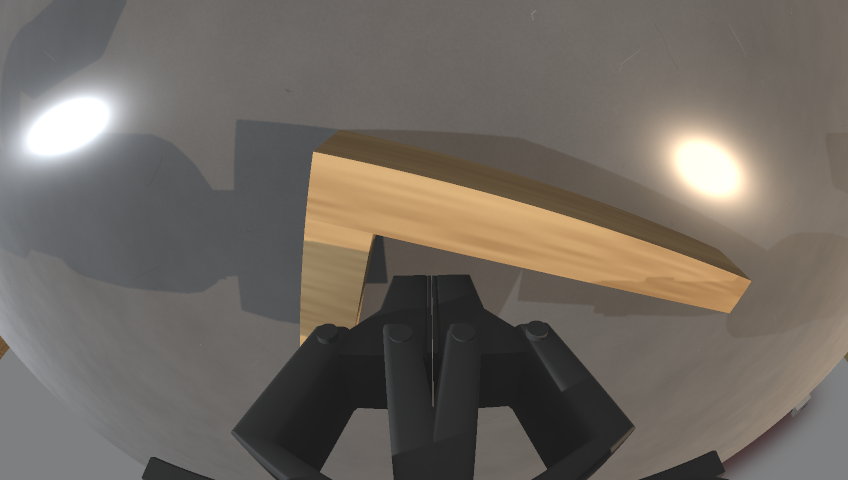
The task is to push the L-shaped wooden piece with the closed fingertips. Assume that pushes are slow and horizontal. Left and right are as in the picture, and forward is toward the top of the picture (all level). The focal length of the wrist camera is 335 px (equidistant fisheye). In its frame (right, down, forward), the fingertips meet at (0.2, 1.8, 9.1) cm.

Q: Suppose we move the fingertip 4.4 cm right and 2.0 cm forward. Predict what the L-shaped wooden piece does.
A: It slides along with almost no turn.

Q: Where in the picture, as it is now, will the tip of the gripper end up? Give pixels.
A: (599, 243)

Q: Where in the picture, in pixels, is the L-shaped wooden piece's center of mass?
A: (525, 253)

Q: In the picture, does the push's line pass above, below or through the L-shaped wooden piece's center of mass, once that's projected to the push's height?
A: Through it

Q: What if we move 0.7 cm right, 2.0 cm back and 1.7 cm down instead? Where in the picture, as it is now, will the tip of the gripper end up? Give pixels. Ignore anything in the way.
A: (450, 317)

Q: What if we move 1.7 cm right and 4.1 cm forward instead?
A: (509, 161)

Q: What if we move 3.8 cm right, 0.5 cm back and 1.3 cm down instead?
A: (546, 288)
